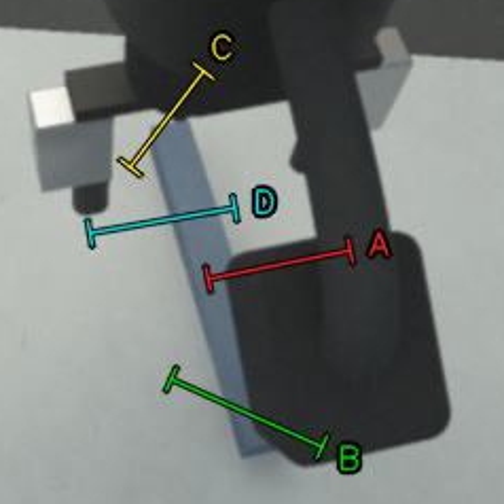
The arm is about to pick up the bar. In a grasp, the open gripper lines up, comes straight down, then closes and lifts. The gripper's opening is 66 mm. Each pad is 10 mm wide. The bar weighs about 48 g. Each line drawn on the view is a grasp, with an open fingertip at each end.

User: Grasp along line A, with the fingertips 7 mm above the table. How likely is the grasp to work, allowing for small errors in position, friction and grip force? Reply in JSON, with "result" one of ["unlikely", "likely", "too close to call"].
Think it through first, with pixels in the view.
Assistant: Open fingertips: (208, 279) and (350, 250)
Way in: a finger hits the bar at (201, 262).
Answer: {"result": "unlikely"}
